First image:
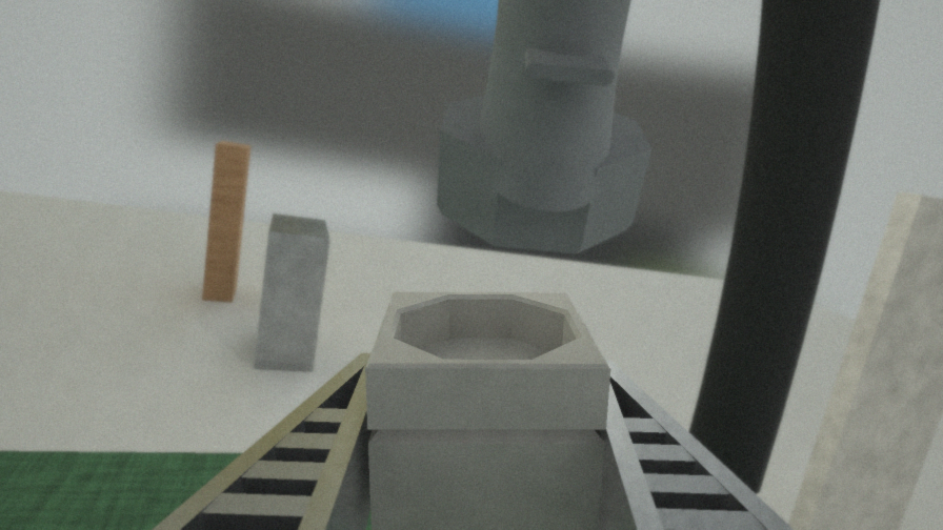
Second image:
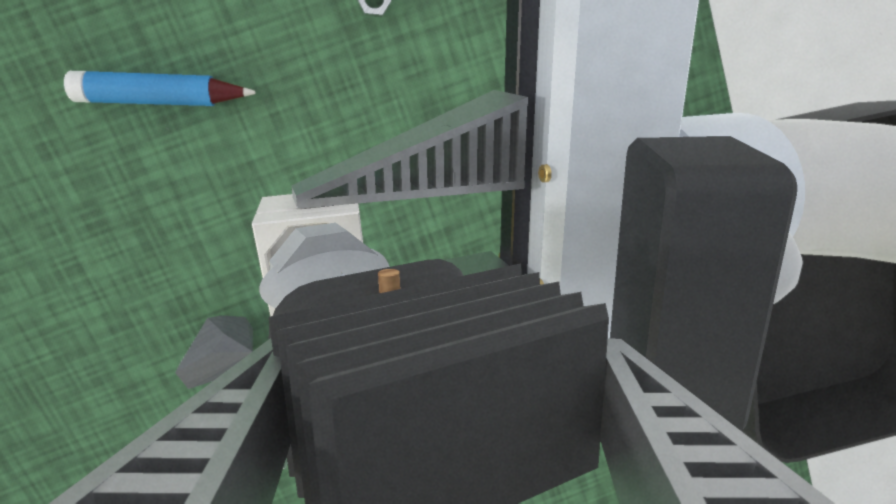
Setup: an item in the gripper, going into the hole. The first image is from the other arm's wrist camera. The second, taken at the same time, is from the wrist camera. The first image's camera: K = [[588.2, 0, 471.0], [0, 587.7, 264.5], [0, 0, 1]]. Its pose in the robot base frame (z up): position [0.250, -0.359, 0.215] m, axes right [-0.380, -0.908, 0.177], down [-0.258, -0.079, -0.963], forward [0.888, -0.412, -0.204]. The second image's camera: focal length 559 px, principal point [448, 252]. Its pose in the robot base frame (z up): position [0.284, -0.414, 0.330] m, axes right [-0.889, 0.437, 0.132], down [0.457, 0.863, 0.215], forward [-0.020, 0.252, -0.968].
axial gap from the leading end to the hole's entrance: 14.9 mm
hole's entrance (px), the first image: [483, 322]
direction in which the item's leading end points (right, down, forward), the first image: [-0.07, 0.84, 0.54]
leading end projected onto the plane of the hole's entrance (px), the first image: [527, 328]
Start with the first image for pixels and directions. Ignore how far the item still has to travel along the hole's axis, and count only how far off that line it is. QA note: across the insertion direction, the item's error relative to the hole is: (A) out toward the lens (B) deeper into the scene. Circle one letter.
A
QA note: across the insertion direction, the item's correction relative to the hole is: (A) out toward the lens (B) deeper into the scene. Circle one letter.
B
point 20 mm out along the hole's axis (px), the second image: [311, 302]
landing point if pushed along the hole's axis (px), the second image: [320, 245]
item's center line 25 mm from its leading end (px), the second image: [357, 309]
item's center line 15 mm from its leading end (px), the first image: [551, 69]
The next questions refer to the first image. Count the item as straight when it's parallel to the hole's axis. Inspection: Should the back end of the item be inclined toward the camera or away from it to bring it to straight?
The back end should be inclined 18° away from the camera.
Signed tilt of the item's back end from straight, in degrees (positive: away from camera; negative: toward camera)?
-18°
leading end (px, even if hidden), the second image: [318, 270]
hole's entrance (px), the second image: [314, 266]
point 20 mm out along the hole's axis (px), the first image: [486, 157]
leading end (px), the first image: [532, 205]
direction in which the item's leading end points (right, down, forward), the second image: [-0.48, -0.26, 0.84]
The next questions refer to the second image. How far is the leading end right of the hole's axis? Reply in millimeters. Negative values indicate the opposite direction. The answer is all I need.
1.2
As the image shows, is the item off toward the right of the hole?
Yes
